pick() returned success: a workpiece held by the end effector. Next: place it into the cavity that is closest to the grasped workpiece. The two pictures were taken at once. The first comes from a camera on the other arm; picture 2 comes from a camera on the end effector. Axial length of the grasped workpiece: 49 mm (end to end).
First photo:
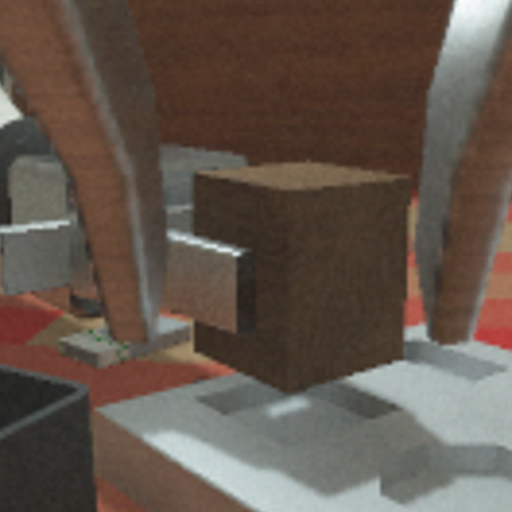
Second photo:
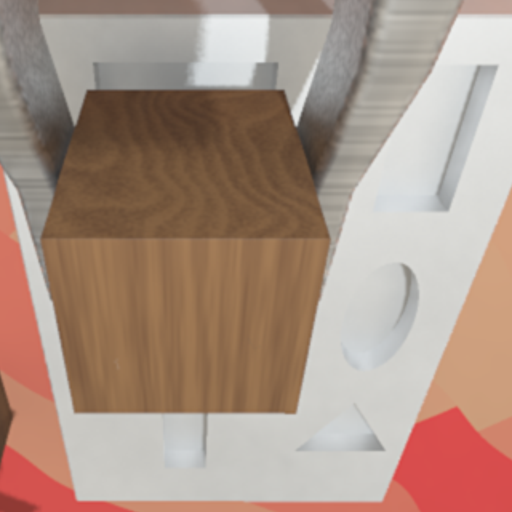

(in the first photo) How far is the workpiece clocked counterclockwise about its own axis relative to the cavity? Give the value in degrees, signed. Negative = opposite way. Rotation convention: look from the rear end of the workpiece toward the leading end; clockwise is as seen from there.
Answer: 0
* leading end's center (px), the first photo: [297, 356]
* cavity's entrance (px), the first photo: [297, 403]
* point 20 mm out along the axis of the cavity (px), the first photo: [298, 334]
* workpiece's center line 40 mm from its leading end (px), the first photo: [299, 209]
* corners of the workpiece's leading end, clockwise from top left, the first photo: [193, 351], [305, 325], [403, 360], [287, 394]
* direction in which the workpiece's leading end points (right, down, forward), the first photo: [-0.01, 0.98, 0.21]
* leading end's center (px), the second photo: [185, 173]
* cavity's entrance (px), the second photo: [185, 144]
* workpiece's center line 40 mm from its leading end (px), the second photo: [185, 297]
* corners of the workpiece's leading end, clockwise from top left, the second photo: [86, 89], [284, 89], [267, 243], [103, 243]
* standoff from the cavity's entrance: 13.8 mm
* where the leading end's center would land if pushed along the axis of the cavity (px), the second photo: [185, 143]
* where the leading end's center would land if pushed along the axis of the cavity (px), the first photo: [296, 403]
